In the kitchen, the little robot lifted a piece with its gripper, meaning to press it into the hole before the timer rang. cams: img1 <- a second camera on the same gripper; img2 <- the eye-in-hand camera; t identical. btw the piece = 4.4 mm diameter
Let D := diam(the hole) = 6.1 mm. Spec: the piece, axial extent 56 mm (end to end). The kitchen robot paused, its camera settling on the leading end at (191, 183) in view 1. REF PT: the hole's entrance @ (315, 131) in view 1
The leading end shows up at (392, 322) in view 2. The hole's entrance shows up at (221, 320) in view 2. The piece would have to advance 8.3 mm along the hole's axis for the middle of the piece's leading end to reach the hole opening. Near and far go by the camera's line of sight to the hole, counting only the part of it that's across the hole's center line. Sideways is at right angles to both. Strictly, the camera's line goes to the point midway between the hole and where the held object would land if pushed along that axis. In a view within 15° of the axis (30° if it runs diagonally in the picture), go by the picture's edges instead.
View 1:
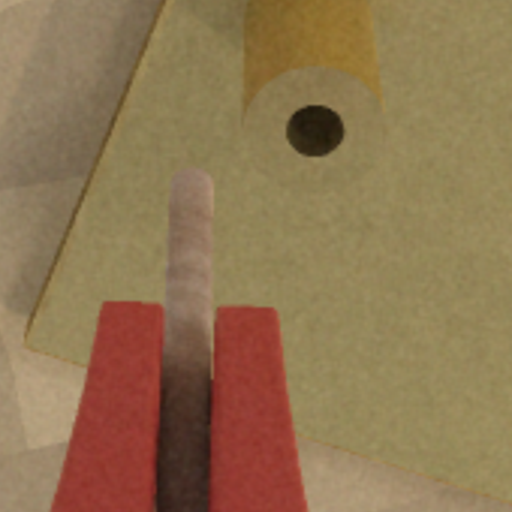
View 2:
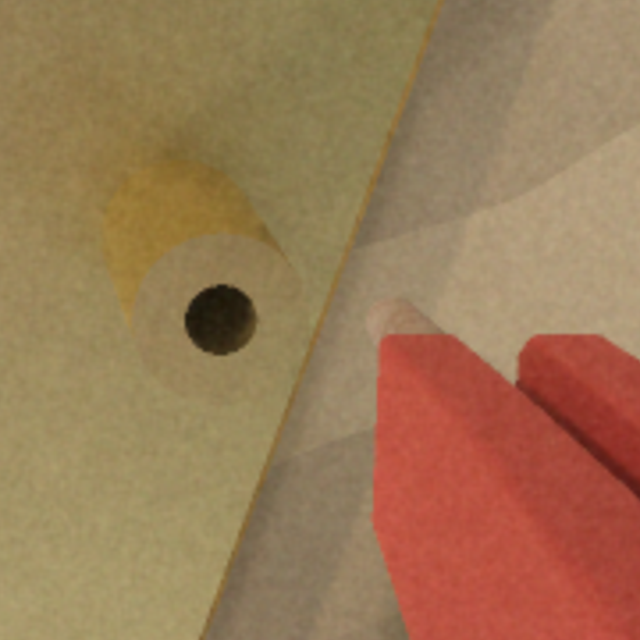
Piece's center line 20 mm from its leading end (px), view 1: (188, 307)
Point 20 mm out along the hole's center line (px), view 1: (321, 227)
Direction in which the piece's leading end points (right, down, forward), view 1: [-0.04, -0.55, 0.83]
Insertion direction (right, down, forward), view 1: [-0.04, -0.47, 0.88]
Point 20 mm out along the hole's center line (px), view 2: (260, 398)
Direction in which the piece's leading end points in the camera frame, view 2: [0.01, -0.02, 1.00]
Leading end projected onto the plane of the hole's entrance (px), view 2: (370, 293)
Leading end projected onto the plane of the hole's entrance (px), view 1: (193, 145)

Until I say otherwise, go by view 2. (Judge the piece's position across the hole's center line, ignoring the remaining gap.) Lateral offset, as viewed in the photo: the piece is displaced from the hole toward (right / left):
Right

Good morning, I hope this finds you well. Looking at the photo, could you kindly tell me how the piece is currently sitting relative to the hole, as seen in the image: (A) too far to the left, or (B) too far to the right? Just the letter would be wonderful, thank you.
B
